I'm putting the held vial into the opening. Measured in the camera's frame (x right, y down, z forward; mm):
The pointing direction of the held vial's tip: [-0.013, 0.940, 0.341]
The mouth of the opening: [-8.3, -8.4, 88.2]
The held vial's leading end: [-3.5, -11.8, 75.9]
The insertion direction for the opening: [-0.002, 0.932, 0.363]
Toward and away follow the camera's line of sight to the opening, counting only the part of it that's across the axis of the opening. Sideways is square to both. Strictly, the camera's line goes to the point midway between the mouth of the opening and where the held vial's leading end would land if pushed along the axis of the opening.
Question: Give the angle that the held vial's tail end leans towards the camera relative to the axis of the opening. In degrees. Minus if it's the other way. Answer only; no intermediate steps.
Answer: -1

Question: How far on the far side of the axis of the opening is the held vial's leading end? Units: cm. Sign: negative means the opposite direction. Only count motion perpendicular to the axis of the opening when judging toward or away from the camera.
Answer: -1.05

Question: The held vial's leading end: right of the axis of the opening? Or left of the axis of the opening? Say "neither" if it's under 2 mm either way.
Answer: Right

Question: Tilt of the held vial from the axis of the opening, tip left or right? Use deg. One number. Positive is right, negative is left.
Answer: -1
